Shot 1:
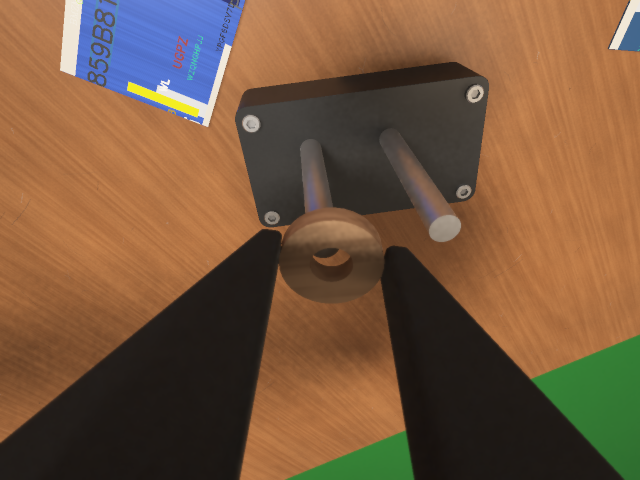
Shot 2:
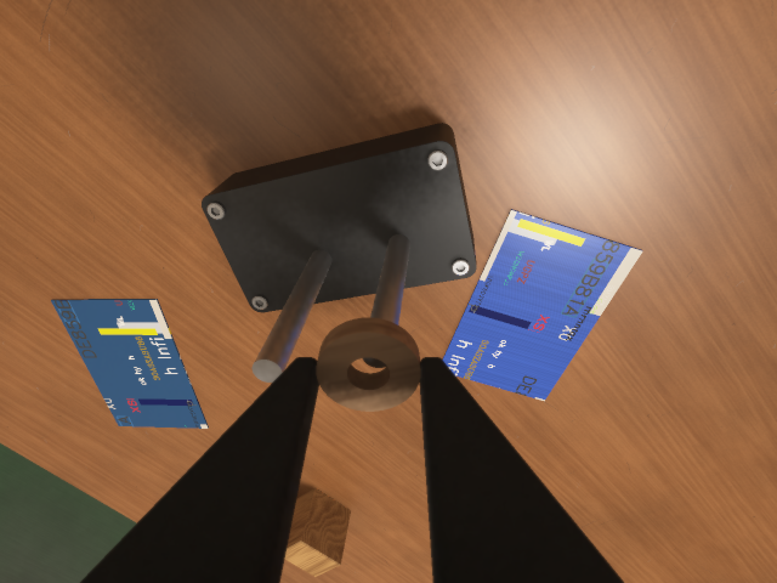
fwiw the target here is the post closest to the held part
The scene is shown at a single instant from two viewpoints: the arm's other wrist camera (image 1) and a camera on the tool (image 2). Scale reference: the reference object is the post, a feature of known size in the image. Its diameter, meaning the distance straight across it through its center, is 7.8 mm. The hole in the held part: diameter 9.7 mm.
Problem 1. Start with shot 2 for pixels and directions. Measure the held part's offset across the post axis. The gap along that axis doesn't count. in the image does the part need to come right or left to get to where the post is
right
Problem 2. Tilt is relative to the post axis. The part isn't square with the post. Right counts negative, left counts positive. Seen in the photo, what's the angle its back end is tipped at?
-5.4°
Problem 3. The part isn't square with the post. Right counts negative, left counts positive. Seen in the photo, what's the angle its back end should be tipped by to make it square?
5.4°
